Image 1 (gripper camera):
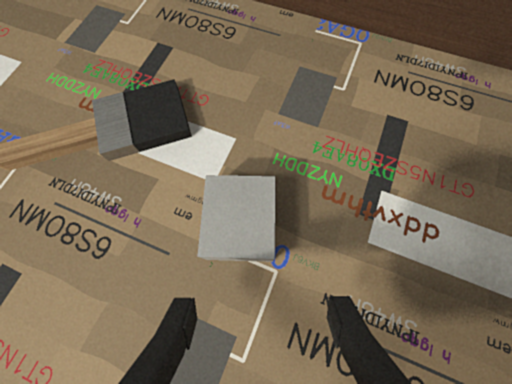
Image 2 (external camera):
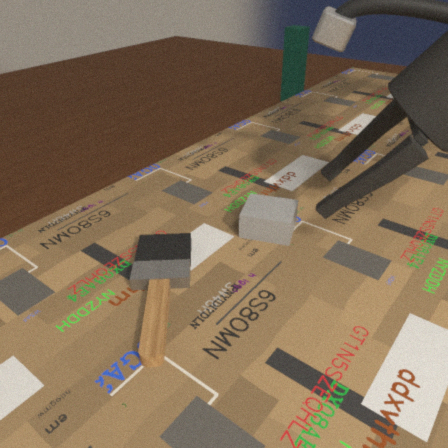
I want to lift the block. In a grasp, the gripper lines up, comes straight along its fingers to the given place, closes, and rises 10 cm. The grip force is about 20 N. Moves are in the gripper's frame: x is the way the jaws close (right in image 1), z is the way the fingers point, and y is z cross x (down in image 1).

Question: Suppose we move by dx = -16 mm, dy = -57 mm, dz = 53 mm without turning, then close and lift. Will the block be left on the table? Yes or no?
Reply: Yes

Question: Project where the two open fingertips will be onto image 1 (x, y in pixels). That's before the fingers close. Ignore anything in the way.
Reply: (181, 172) and (288, 170)

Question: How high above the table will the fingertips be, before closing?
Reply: 42 mm
